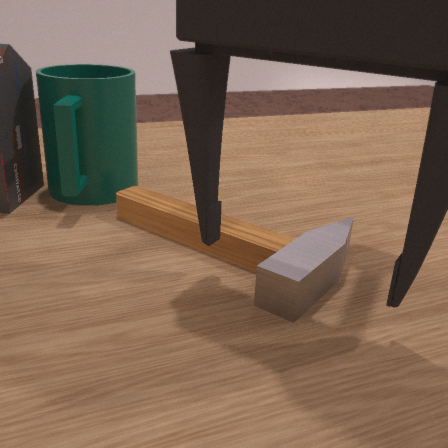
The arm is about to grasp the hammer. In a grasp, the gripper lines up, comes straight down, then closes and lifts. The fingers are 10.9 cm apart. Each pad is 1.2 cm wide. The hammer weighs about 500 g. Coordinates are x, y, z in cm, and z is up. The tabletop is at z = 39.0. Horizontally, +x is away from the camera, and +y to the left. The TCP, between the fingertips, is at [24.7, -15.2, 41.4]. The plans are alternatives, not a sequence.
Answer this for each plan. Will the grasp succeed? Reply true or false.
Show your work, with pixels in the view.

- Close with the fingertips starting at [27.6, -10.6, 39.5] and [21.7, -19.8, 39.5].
Open fingertips: [213, 269] and [383, 330]
Their height above the table: 0.5 cm
Way in: clear.
The fingers overlap it by 2.2 cm from their tips.
Width at the pads: 2.6 cm
Once gripped, the pads press on it head-on.
Weight: about 500 g
Center of mass: [299, 262], 2.9 cm horizontally from the middle of where it's gripped
The pads can hold that.
Answer: true

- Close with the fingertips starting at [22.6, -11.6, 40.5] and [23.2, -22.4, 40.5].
Open fingertips: [230, 300] and [426, 302]
Their height above the table: 1.5 cm
Way in: clear.
The fingers overlap it by 1.2 cm from their tips.
They only catch its edge, so the first finger pushes it aside.
Answer: false

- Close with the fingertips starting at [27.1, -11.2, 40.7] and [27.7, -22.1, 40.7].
Open fingertips: [224, 256] and [396, 258]
Their height above the table: 1.7 cm
Way in: clear.
The fingers overlap it by 0.9 cm from their tips.
Width at the pads: 4.7 cm
Once gripped, the pads press on it about 35° from head-on.
Weight: about 500 g
Center of mass: [299, 262], 0.5 cm horizontally from the middle of where it's gripped
The pads can hold that.
Answer: true
